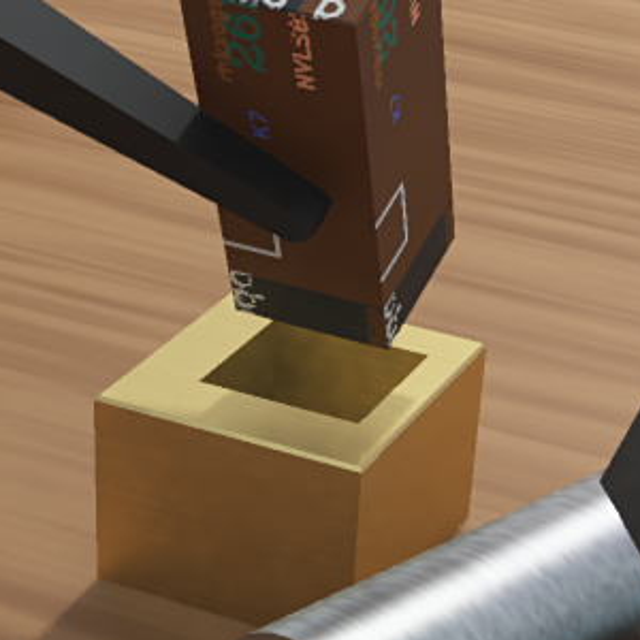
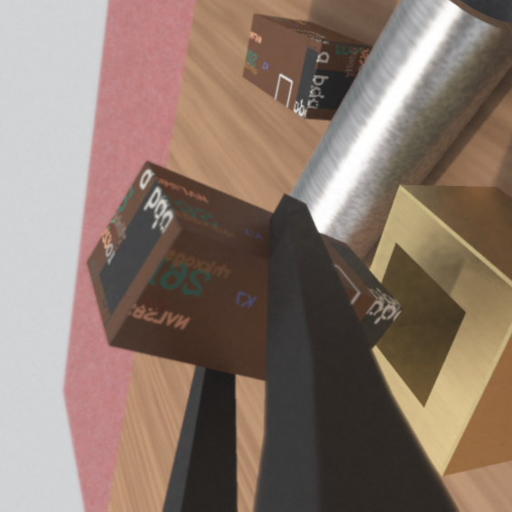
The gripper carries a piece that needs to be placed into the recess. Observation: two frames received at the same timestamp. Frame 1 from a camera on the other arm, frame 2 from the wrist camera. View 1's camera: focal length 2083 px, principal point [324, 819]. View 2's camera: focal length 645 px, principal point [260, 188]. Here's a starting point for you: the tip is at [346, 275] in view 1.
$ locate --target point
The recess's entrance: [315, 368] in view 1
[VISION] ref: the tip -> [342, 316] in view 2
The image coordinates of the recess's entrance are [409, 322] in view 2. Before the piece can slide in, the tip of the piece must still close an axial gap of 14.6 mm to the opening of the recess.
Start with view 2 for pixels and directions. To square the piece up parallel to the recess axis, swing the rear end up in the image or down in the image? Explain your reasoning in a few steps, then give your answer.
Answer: Tip at [342, 316]
50 mm back along its center line: [130, 248]
If it were straight, that would be at [98, 337]
The difference has a component of 82.2 px up in the image
At about 5.97 px/mm, that's 82.2 / 5.97 = 13.8 mm
Its rear end leans asin(13.8 / 50) = 16° that way, so its tip points down in the image
=> down
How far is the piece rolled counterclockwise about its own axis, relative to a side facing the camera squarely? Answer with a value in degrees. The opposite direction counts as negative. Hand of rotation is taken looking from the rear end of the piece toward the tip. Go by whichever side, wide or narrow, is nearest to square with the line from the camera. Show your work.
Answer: Across its tip, its midline runs from [312, 358] to [373, 274]
Square to the camera, that would run from [326, 370] to [358, 264]
So it's rolled about 27° clockwise
=> -27
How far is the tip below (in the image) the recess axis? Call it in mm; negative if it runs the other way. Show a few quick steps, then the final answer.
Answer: Tip at [342, 316], recess at [409, 322]
Gap along the axis ≈ 14.6 mm
Pushed straight in, it lands at [399, 312]
Its miss has a component of 11.0 px up in the image
Scale that way ≈ 4.78 px/mm
Offset = 11.0 / 4.78 = 2.3 mm
=> -2.3
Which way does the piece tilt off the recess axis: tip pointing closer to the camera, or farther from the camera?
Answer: farther
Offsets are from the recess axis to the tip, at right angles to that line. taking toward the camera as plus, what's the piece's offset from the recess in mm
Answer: -2.9 mm
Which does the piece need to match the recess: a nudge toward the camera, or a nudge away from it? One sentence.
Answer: It needs a nudge toward the camera.
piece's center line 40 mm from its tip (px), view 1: [316, 24]
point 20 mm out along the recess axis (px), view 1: [323, 232]
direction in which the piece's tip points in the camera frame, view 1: [0.10, 0.54, 0.84]
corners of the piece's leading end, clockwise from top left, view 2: [347, 243], [404, 308], [337, 397], [291, 323]
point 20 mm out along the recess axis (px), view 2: [328, 329]
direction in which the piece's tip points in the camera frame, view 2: [0.77, 0.34, 0.55]
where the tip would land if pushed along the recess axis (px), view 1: [340, 373]
